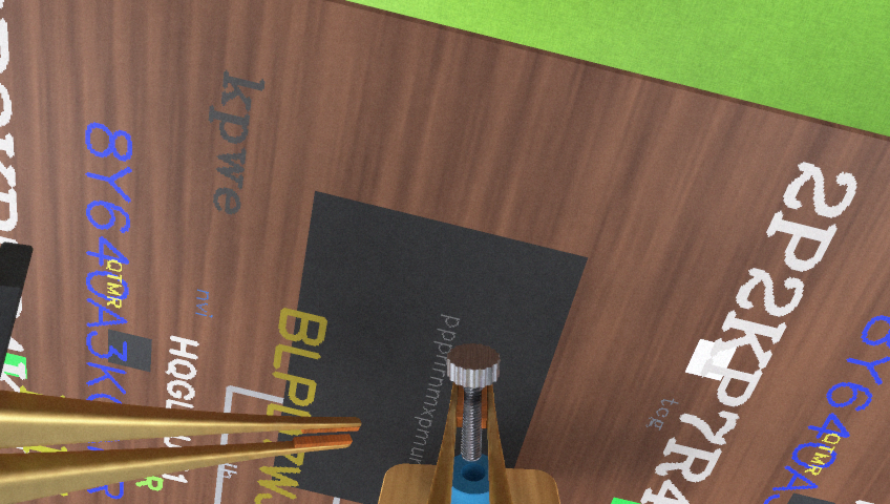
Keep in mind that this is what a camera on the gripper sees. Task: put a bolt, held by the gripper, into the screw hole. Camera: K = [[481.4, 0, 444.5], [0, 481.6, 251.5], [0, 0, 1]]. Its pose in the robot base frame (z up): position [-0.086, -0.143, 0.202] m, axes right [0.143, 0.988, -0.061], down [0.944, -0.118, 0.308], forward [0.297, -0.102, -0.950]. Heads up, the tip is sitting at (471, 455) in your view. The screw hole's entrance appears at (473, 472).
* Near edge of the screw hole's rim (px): (473, 481)
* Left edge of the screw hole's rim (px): (461, 471)
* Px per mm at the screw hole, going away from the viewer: 1.9
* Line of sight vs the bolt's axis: 49 degrees
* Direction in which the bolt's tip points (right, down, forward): [0.00, 0.95, 0.31]
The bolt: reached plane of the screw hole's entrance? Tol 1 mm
No
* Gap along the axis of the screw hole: 5.8 mm
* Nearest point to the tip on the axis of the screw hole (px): (473, 460)
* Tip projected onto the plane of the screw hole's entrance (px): (471, 466)
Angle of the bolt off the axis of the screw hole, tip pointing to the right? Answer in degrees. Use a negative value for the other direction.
0
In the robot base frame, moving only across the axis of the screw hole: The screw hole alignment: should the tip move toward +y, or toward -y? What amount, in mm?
+y, 0.9 mm
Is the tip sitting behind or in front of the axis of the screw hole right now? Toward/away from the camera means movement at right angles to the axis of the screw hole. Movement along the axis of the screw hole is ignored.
Behind
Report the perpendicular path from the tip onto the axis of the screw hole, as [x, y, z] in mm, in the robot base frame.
[0.1, 0.9, 2.7]
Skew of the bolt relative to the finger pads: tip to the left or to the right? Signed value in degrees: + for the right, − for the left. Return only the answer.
0
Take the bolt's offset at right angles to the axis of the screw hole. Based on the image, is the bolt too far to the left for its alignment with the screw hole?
Yes
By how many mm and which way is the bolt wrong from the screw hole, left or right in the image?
1.0 mm left
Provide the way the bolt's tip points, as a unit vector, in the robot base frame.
[0.99, -0.14, 0.00]
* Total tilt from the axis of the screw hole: 0 degrees
